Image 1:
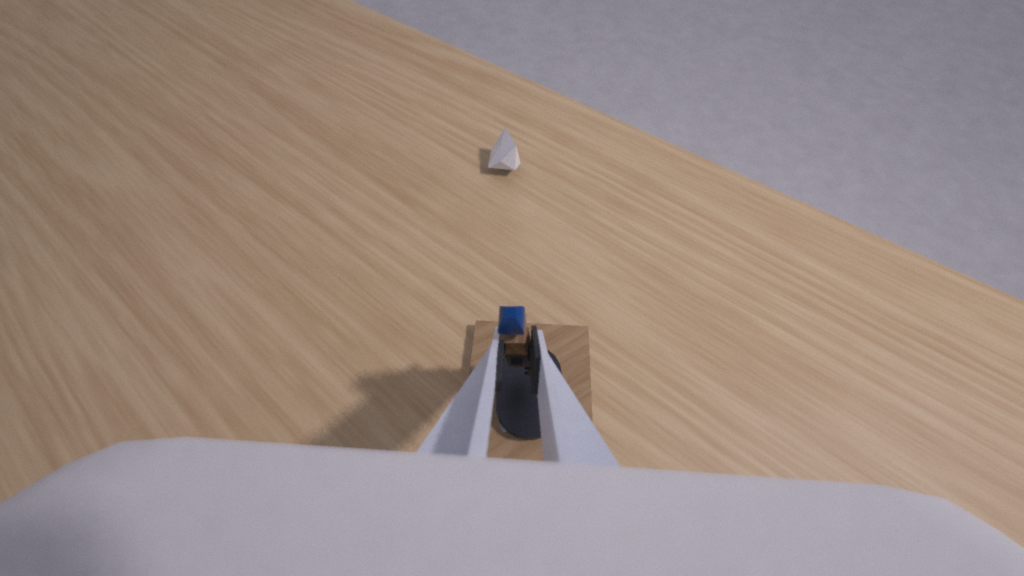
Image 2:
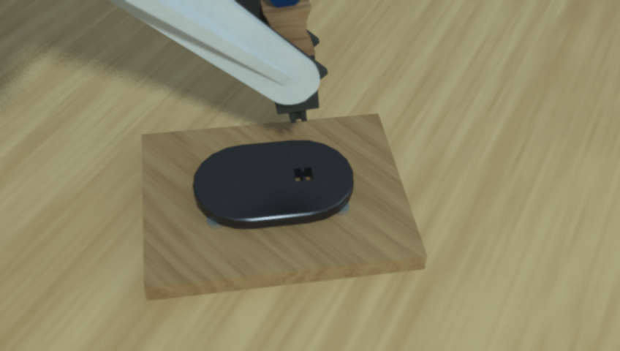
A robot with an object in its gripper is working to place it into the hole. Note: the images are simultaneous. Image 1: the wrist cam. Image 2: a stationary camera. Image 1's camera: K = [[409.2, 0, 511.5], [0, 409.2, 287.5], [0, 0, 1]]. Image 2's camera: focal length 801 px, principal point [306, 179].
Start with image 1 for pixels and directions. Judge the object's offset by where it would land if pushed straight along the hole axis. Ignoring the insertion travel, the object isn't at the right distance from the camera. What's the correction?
Move it farther from the camera.
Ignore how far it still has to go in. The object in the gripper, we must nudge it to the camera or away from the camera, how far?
Away from the camera, 1.3 mm.
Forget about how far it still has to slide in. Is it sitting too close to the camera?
Yes
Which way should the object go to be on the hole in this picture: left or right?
right
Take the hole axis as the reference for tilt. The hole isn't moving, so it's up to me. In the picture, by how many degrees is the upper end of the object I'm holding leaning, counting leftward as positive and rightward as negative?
5°
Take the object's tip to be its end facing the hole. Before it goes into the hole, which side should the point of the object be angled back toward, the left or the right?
It should be angled back toward the left.
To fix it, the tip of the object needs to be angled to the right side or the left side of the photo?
It needs to be angled to the left side.
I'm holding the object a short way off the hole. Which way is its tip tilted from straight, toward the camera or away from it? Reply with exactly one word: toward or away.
away
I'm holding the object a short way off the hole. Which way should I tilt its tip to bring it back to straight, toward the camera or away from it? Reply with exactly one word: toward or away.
toward
